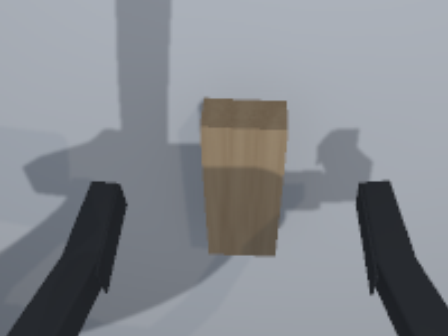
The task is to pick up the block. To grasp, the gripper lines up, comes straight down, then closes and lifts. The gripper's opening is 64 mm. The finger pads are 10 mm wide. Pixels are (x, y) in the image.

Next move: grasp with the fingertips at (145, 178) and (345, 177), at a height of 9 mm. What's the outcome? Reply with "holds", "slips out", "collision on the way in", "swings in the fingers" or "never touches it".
holds
